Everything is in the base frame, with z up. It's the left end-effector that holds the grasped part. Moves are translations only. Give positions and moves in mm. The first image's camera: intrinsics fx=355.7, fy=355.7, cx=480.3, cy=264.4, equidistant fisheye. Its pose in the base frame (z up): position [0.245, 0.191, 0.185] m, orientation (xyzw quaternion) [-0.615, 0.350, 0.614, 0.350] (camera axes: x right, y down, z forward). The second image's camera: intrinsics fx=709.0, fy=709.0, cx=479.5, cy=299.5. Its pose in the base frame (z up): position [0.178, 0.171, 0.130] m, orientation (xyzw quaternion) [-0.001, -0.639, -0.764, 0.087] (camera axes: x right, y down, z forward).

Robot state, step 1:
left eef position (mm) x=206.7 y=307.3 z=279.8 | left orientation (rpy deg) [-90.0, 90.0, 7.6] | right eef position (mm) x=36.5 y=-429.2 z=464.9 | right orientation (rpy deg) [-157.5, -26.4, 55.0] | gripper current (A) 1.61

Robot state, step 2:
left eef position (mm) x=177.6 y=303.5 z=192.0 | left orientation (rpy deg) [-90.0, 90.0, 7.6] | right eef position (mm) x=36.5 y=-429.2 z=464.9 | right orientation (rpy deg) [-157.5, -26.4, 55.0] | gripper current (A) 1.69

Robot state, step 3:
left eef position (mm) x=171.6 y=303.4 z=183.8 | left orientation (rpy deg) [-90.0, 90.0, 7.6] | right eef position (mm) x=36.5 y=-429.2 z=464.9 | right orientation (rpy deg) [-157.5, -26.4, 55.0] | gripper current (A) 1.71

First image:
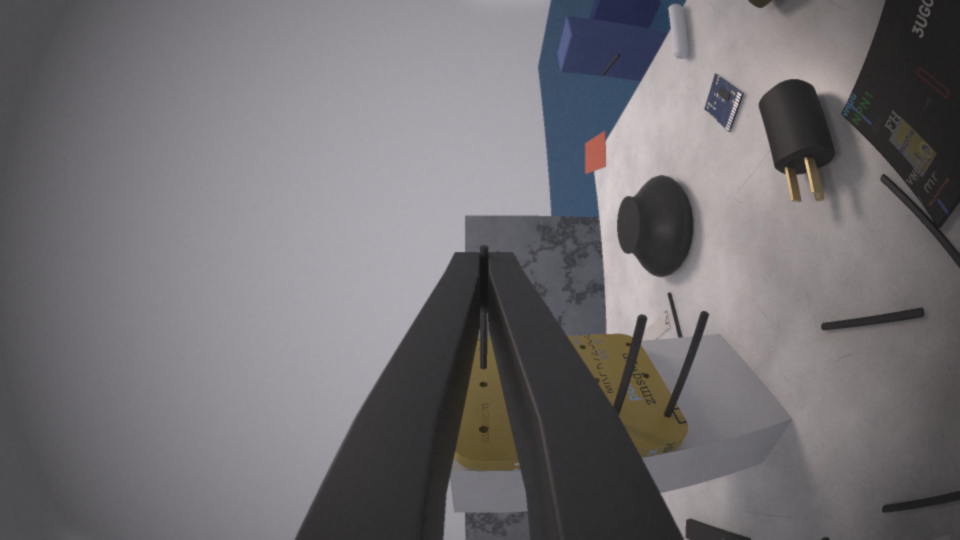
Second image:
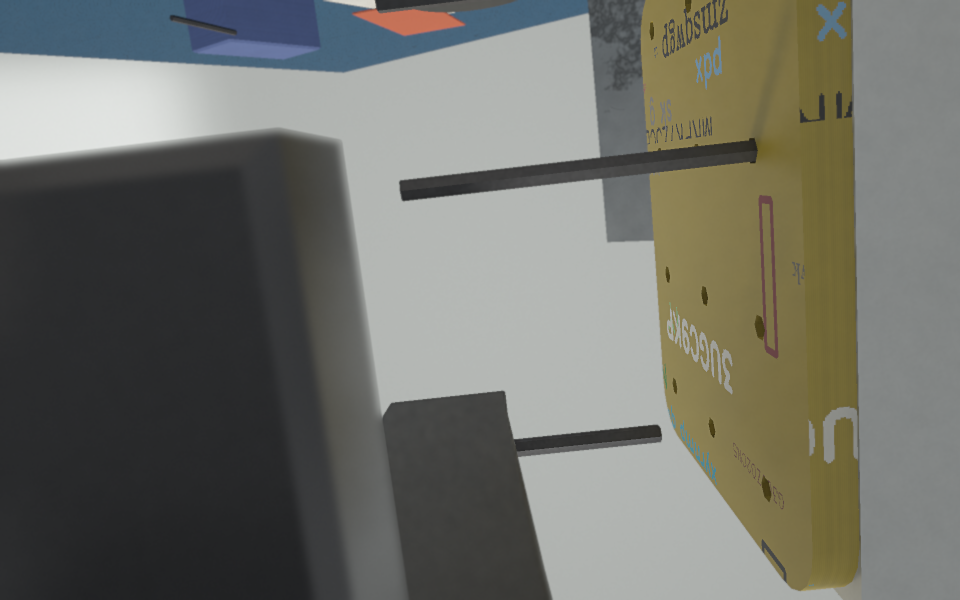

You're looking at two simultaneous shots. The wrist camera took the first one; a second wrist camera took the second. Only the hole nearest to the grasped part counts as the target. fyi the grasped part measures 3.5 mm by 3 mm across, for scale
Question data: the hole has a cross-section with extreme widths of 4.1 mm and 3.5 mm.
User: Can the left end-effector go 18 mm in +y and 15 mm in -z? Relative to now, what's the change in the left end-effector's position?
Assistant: x=0.0 y=18.0 z=-15.0
